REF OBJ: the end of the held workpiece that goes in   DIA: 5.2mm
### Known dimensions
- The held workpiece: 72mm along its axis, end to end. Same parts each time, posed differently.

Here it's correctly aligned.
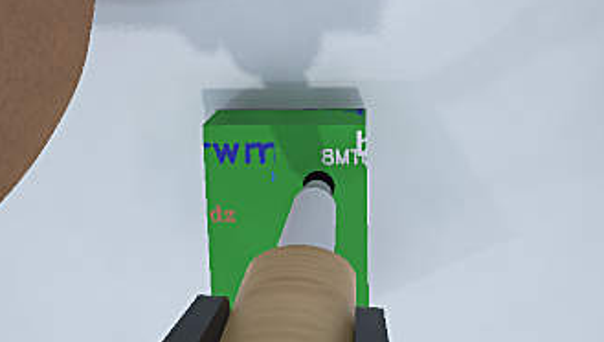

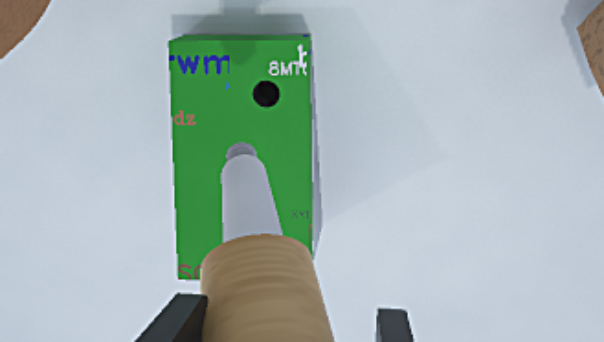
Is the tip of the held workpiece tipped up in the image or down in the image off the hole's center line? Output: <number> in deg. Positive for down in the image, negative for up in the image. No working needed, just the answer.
-10.5
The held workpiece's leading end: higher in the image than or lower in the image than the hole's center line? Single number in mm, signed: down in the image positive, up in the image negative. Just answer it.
5.3
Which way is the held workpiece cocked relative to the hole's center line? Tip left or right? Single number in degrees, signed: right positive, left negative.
-13.7
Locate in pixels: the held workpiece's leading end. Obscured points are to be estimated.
[240, 152]
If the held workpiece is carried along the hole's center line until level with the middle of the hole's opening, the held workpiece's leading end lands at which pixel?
[263, 118]
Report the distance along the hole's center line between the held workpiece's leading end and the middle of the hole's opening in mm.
Can't tell exactly from nearly end-on: about 18 to 33 mm. A side view would settle it.

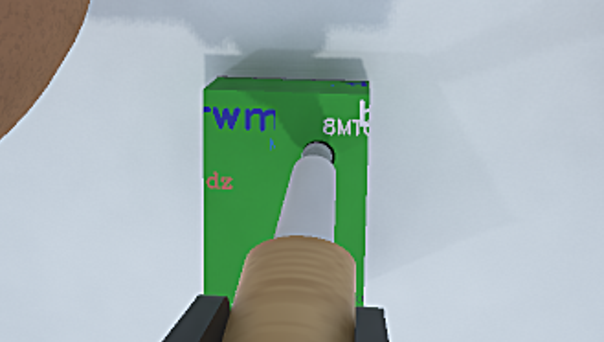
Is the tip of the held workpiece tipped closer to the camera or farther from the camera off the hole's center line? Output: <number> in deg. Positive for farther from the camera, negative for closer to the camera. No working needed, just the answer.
-9.7
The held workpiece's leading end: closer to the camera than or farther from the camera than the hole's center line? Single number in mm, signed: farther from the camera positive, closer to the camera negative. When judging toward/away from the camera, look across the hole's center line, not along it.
-1.2
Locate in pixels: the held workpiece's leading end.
[317, 152]
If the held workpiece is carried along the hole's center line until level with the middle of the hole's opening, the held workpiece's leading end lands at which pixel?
[318, 149]
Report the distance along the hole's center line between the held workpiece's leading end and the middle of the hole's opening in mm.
2.2 mm

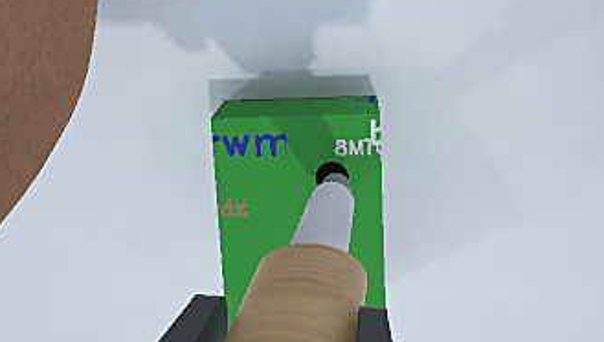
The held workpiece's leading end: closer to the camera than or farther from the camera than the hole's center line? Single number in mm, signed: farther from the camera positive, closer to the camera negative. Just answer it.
1.0
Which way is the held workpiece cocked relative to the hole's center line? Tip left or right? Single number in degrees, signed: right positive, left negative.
4.7
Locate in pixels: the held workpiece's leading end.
[337, 184]
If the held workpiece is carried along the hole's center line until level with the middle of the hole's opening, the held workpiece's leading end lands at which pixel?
[337, 183]
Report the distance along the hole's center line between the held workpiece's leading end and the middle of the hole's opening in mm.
0.3 mm

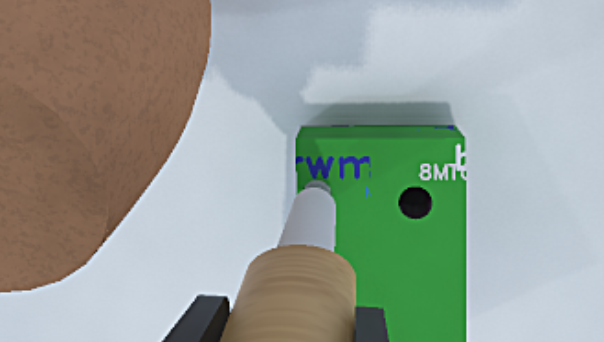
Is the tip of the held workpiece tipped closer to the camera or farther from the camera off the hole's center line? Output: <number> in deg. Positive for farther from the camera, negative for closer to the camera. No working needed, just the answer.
-3.9
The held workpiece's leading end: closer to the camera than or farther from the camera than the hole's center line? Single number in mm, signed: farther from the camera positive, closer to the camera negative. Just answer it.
-2.5
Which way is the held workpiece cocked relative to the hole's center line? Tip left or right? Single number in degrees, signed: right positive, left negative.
0.7
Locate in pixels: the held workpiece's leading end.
[317, 191]
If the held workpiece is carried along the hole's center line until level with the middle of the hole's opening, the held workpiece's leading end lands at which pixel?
[317, 191]
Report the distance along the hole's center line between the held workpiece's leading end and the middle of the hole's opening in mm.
0.3 mm

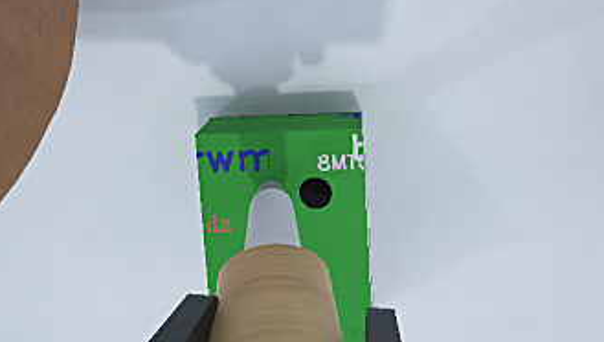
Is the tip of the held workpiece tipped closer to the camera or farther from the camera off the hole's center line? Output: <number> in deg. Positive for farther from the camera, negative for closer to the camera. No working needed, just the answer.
2.8
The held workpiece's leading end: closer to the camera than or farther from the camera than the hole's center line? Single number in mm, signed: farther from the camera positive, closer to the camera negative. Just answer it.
2.2
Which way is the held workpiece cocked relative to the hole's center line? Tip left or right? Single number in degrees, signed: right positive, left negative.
-8.0
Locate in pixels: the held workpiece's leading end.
[270, 192]
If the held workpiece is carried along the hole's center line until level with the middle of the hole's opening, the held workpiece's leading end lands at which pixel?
[271, 191]
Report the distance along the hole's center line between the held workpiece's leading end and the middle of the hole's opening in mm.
0.4 mm
